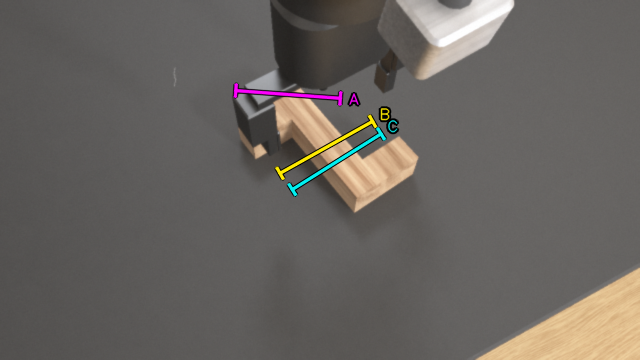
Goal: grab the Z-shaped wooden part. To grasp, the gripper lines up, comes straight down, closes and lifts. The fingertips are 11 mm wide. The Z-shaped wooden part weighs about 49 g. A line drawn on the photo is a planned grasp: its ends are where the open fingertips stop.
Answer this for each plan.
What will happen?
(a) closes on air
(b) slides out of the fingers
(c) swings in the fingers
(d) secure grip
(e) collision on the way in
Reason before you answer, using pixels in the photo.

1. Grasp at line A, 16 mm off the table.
Open fingertips: [235, 90] and [340, 98]
Way in: clear.
The fingers overlap it by 8 mm from their tips.
They meet a corner or a slope.
That's too steep for friction to hold.
Answer: b
